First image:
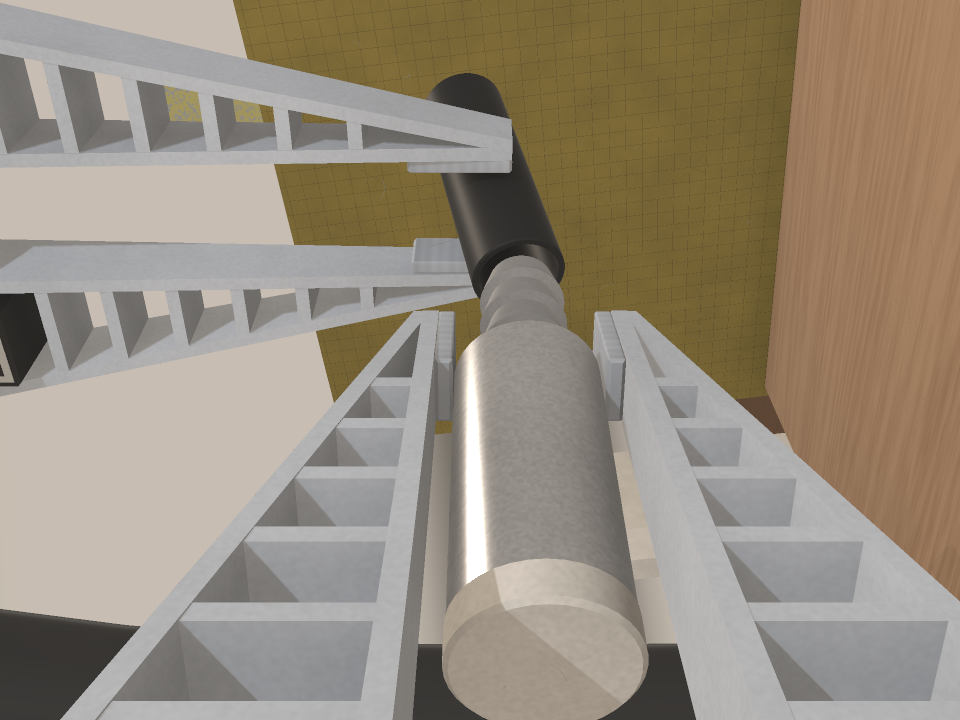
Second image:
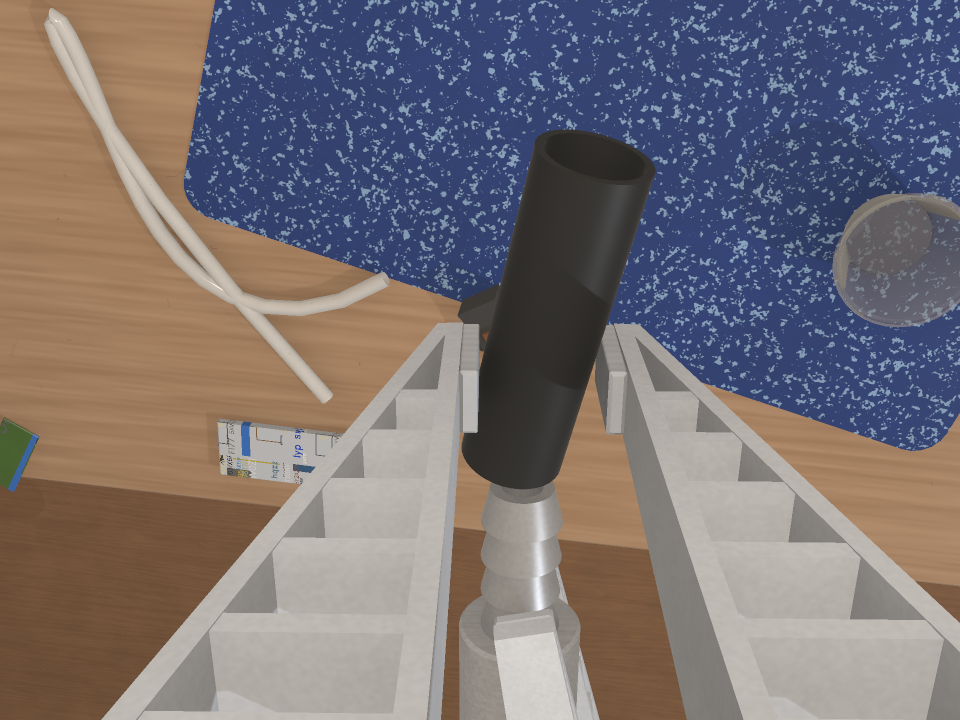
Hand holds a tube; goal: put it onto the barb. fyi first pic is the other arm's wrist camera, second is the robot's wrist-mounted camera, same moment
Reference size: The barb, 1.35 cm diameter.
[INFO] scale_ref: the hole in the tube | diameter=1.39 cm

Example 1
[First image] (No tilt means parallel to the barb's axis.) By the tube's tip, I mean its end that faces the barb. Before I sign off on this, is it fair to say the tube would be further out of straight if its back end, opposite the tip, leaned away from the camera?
No
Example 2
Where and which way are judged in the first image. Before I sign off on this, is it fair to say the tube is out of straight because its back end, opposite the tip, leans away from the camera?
No
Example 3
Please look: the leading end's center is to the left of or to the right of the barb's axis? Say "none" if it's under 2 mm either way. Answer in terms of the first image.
none
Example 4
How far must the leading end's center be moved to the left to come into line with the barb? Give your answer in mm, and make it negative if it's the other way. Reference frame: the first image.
-0.2
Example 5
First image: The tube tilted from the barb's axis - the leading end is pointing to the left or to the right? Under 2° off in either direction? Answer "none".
right
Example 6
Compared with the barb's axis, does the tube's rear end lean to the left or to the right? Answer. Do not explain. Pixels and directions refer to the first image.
left
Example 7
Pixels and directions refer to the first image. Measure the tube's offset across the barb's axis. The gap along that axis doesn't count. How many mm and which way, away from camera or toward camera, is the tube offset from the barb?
1.9 mm away from the camera.
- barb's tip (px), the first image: (520, 283)
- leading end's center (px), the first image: (519, 275)
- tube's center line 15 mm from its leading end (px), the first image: (500, 221)
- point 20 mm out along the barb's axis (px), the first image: (517, 226)
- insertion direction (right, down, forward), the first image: [0.00, 0.57, -0.82]
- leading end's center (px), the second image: (511, 455)
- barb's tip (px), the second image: (522, 486)
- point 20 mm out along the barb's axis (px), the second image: (524, 373)
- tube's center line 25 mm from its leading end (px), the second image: (547, 326)
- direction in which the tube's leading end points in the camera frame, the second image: [-0.19, 0.80, 0.56]
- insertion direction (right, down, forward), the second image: [0.00, 0.92, 0.40]
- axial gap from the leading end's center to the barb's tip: 5.7 mm
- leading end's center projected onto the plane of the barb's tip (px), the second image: (510, 486)
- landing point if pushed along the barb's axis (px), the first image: (520, 293)
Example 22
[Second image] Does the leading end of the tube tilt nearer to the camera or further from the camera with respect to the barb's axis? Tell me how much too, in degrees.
further, 11°
